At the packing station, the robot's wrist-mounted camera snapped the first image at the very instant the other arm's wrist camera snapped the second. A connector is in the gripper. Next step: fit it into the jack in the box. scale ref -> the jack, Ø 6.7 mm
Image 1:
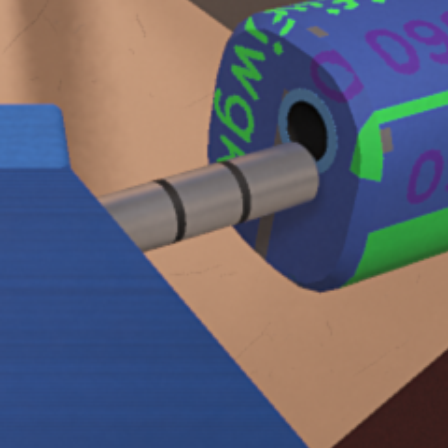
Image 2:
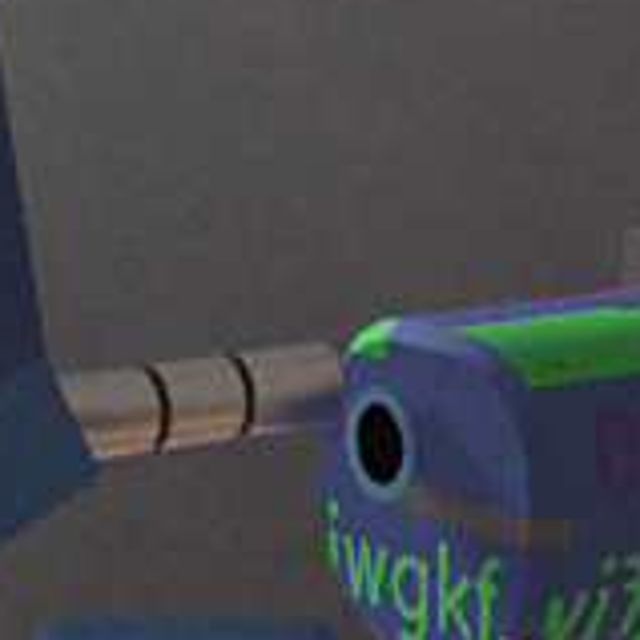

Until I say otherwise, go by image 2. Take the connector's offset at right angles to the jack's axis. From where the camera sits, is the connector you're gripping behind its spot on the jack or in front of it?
In front

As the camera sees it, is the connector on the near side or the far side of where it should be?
the near side

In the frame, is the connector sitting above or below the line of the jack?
Above
